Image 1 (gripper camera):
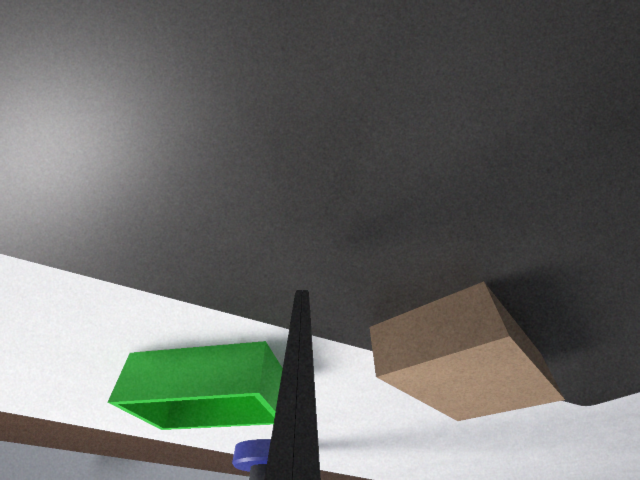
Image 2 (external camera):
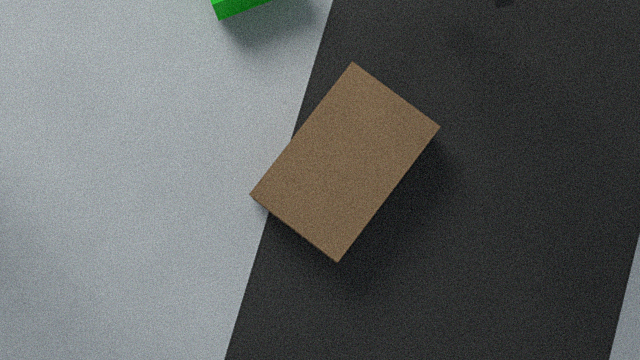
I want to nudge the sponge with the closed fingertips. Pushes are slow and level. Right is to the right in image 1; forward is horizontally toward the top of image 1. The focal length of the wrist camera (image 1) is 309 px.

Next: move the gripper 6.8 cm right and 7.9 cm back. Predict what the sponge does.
It slides, and turns counterclockwise by about 15° (seen from above).

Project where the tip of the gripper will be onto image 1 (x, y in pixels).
(423, 372)

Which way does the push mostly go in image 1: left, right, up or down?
right

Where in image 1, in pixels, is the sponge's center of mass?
(468, 363)

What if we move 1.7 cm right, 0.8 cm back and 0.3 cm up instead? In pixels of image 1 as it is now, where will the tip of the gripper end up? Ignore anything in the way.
(342, 309)

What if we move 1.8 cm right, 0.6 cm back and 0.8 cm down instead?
(344, 285)

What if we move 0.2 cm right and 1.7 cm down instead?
(308, 260)
